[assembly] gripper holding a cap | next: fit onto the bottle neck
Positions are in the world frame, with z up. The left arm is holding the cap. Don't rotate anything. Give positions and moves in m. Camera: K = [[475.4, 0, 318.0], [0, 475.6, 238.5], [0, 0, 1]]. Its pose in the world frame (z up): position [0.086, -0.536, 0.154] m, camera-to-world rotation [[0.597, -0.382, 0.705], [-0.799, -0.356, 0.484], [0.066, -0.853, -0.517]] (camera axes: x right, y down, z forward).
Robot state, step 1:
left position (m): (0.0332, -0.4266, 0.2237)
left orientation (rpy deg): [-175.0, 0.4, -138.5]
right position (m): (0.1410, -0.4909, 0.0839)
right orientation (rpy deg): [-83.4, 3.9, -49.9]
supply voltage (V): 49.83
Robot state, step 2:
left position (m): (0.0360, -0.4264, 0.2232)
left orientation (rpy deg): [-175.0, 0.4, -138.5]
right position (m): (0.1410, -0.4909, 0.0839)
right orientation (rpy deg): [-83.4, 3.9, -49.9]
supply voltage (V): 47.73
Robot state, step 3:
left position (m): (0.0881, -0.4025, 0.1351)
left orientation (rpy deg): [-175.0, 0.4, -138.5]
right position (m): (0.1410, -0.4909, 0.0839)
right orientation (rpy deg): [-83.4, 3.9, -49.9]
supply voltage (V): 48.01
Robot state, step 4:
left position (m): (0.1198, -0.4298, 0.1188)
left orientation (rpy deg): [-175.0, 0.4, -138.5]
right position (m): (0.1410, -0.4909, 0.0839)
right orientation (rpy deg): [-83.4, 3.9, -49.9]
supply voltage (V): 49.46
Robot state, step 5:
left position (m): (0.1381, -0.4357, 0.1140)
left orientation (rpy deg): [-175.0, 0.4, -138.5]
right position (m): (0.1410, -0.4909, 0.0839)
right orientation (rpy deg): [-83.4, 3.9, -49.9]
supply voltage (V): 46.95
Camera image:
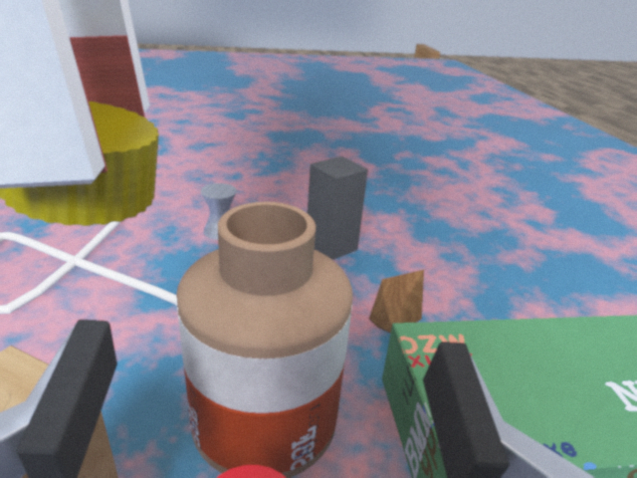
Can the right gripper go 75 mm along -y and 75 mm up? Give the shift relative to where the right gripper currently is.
(0.0000, -0.0750, 0.0750)

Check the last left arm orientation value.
[-175.0, 0.4, -138.5]
